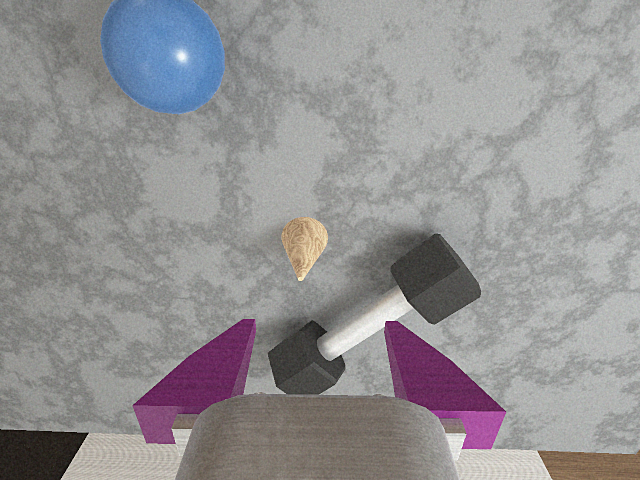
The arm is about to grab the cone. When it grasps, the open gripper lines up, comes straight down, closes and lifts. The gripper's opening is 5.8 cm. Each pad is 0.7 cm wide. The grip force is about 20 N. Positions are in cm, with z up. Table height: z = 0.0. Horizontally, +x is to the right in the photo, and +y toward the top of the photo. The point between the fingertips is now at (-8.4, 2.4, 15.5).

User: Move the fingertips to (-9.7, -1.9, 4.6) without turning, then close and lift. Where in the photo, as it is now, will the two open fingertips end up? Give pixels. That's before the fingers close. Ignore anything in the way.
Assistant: (267, 269) and (342, 270)

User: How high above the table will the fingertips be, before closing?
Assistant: 4.6 cm

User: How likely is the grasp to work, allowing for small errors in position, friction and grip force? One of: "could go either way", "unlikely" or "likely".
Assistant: likely

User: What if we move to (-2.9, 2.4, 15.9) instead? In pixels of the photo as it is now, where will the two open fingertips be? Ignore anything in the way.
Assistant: (378, 329) and (510, 331)

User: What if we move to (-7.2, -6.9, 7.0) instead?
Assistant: (299, 339) and (373, 341)
